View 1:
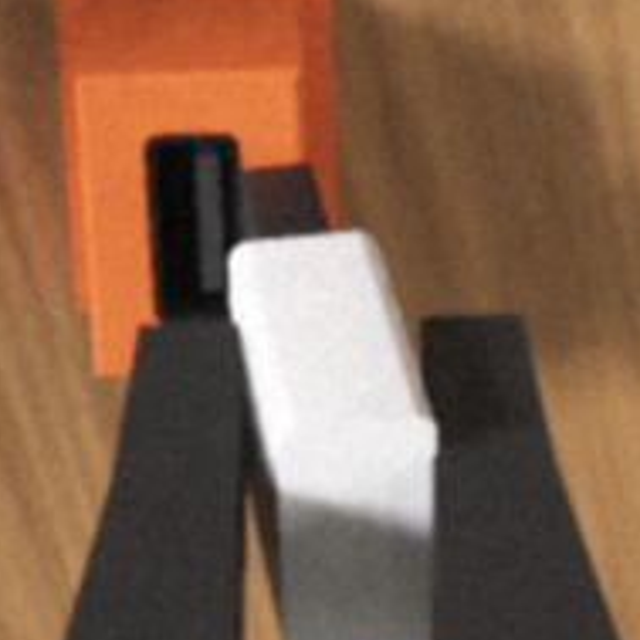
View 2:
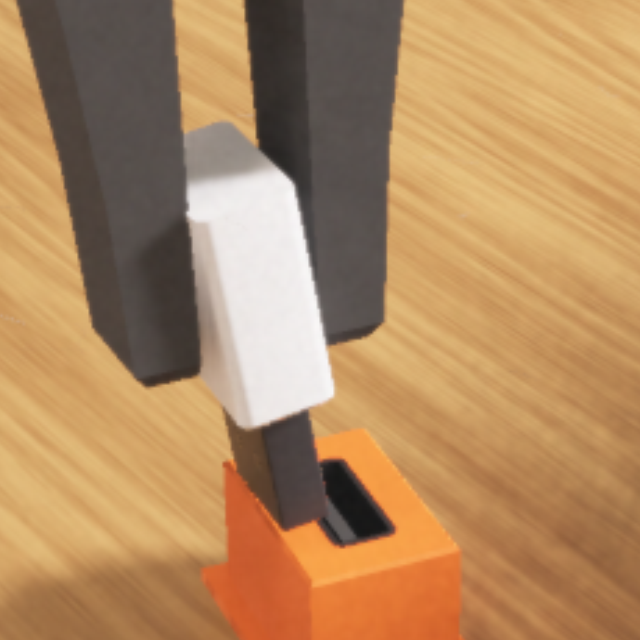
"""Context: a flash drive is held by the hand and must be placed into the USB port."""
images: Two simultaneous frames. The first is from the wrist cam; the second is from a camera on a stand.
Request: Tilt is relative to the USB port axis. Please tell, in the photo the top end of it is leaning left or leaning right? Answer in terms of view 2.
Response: left
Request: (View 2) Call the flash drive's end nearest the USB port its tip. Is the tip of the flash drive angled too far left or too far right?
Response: Too far right
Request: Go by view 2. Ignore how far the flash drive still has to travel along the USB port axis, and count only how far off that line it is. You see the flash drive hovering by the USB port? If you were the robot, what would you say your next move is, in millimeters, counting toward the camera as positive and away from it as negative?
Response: -1.6 mm
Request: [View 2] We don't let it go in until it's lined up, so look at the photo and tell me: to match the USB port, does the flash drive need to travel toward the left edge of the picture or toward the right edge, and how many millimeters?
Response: Toward the right edge, 4.9 mm
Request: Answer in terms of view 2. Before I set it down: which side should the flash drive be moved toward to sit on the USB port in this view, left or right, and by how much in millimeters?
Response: Right, 4.9 millimeters
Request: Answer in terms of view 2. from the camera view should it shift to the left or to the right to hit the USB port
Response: to the right
